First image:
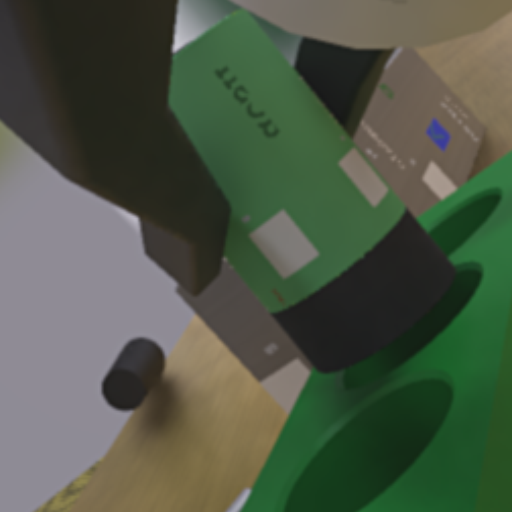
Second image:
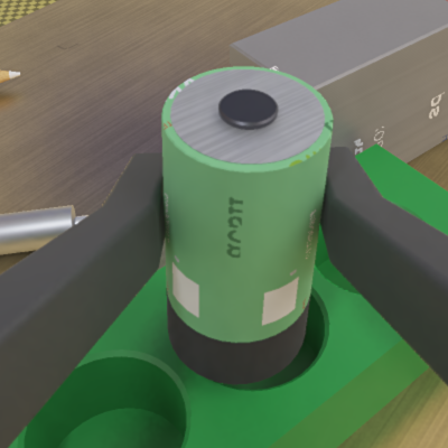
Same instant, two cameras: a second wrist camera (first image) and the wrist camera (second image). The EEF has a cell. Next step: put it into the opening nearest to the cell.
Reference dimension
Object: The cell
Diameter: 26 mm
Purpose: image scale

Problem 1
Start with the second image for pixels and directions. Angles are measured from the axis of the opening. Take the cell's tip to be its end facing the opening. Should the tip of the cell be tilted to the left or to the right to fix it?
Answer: The tip should be tilted to the right.
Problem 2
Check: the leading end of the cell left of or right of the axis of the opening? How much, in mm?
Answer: 3.5 mm left
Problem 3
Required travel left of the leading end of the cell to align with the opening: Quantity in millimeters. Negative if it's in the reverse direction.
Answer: -3.5
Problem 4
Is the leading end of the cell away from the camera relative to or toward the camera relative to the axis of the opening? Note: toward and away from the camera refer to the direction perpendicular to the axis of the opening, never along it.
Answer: Toward
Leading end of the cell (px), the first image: (385, 319)
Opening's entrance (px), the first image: (406, 324)
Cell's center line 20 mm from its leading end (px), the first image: (302, 218)
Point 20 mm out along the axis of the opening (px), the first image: (319, 230)
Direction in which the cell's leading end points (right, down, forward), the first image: [0.63, 0.78, 0.00]
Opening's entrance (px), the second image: (254, 322)
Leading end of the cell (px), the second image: (236, 322)
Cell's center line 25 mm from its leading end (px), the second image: (241, 228)
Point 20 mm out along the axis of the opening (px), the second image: (253, 250)
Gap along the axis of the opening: 3.7 mm
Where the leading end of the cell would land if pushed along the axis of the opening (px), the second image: (237, 335)
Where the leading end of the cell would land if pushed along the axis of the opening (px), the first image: (401, 337)
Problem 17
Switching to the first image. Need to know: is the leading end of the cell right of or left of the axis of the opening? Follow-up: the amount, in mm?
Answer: 1.9 mm left
